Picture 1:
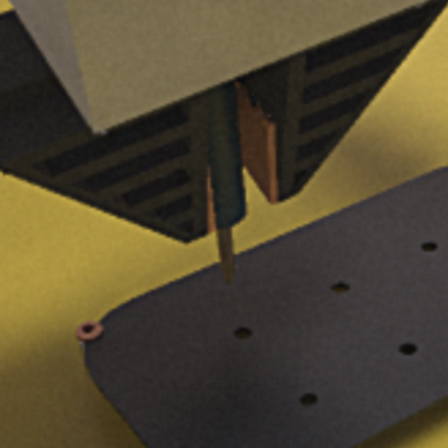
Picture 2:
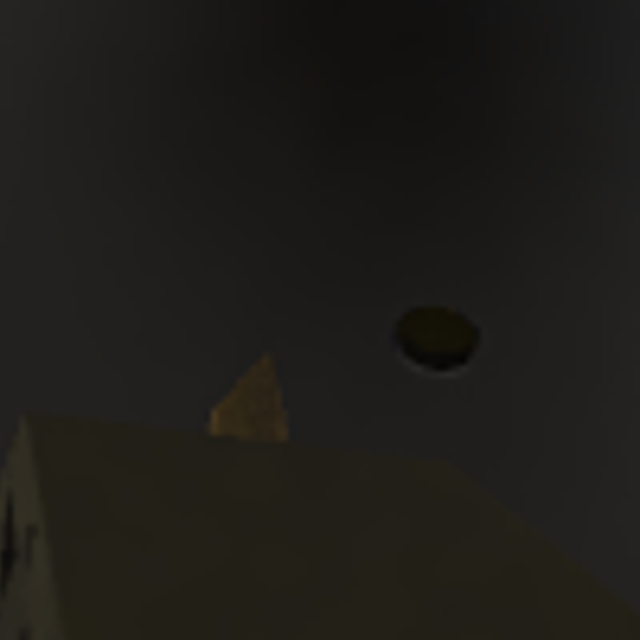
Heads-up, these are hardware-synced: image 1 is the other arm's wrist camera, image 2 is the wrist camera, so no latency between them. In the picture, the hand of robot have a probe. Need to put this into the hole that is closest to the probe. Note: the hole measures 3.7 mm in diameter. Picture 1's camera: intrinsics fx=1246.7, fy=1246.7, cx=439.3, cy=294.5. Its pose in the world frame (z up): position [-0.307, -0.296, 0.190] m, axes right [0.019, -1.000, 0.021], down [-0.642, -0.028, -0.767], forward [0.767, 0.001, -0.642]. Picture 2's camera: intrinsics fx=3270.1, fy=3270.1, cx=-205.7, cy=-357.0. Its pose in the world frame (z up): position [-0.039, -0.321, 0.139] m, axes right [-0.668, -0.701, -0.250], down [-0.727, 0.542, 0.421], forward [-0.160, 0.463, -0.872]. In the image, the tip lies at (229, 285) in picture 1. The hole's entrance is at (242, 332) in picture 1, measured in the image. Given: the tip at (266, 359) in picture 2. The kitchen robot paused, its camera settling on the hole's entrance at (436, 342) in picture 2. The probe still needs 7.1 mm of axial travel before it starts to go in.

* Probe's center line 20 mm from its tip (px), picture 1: (221, 207)
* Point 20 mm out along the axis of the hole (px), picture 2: (398, 634)
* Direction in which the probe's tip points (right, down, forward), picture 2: [0.28, -0.39, 0.87]
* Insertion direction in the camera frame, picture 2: [0.25, -0.42, 0.87]
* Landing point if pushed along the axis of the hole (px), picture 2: (285, 267)
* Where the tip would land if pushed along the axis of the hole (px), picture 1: (232, 310)
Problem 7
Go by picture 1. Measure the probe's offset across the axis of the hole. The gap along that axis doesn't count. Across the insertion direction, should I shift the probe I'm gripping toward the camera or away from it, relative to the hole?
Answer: I should shift it toward the camera.
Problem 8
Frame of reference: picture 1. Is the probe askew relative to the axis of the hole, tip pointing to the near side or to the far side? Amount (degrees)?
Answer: 2 degrees to the near side
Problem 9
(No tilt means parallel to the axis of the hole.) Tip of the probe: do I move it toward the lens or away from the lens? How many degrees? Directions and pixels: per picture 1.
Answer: Away from the lens, 2°
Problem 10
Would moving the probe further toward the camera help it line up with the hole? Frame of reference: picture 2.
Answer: No
